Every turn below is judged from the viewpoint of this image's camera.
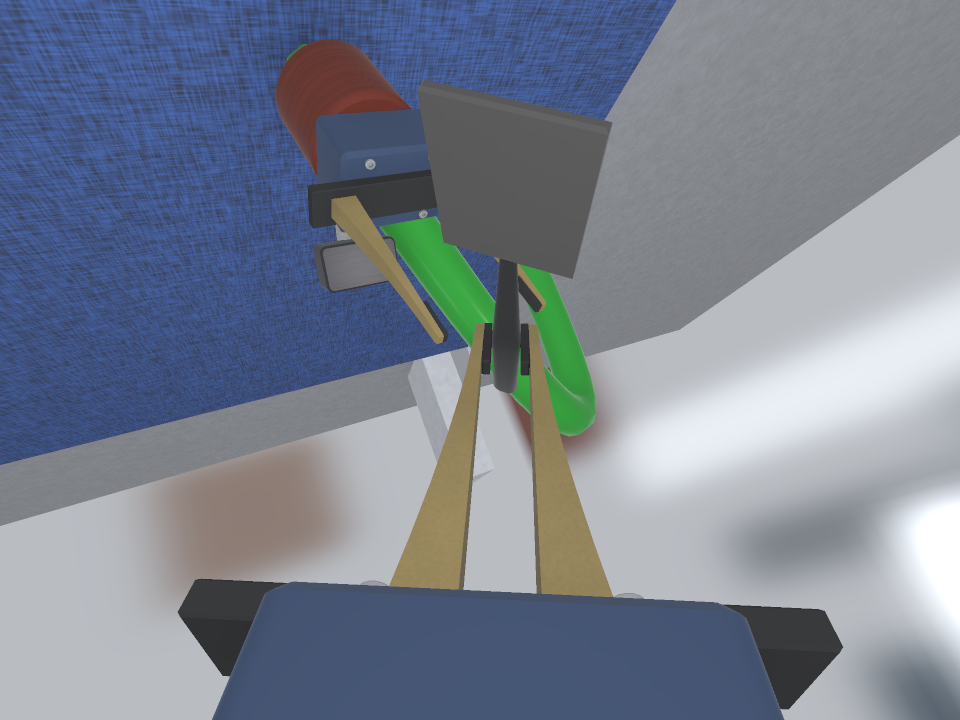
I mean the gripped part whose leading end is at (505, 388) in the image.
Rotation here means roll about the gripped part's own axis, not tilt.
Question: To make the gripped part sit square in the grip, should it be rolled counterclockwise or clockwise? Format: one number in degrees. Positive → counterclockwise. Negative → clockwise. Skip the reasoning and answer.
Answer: 17
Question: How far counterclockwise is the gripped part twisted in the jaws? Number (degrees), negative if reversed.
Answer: -17
